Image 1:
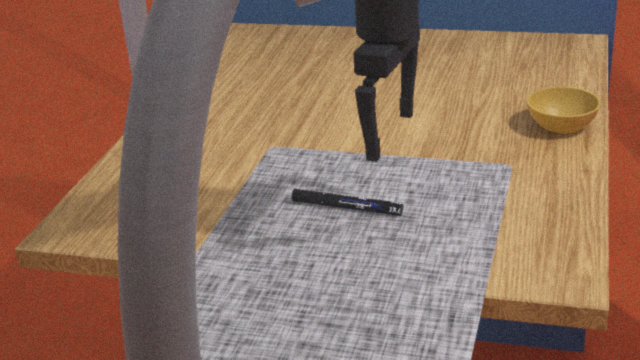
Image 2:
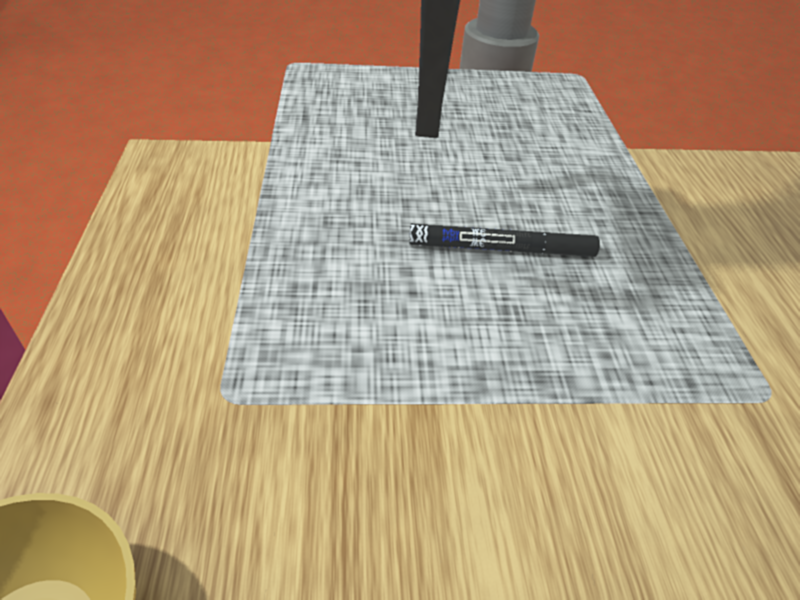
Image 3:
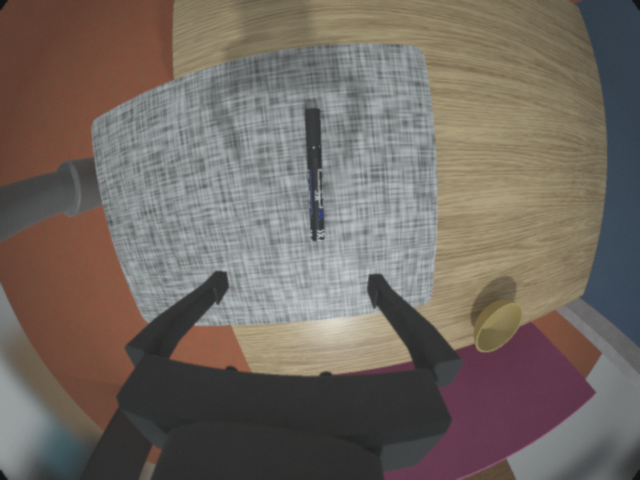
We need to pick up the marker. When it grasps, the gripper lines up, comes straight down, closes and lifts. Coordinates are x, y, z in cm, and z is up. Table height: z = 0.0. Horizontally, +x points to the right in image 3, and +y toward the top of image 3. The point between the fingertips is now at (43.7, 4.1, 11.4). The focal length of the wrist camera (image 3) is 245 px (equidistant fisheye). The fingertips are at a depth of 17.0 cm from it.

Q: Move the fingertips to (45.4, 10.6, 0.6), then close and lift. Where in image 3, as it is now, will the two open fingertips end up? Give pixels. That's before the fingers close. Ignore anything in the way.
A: (271, 174) and (366, 176)

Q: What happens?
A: It's held firmly, and lifts cleanly.

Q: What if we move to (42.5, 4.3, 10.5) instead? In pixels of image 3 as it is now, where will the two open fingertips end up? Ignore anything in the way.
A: (218, 271) and (350, 274)

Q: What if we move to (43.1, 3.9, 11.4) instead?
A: (222, 280) and (360, 284)

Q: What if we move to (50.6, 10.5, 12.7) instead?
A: (324, 191) and (476, 200)

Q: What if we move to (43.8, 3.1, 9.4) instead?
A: (239, 279) and (363, 281)
